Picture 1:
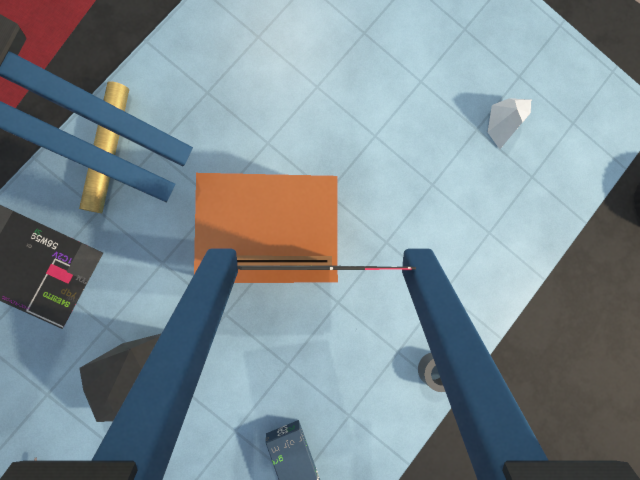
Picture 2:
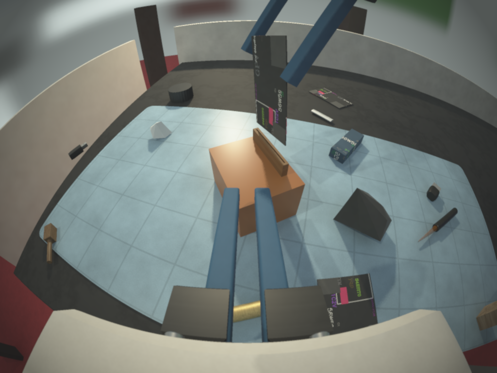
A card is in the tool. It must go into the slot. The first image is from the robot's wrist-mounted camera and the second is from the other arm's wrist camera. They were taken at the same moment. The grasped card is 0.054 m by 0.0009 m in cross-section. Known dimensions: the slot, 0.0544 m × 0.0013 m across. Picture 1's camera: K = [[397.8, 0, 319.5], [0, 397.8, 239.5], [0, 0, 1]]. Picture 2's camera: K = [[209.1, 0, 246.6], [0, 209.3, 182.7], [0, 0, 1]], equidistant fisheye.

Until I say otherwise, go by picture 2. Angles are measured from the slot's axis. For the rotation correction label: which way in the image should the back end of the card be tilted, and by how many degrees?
Right, 4°
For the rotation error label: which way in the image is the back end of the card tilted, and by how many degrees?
Left, 4°
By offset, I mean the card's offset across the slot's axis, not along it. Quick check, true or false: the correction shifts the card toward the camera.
True
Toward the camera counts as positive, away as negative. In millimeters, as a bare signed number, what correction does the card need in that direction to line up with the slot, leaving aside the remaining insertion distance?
6.0
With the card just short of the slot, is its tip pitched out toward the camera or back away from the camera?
Out toward the camera
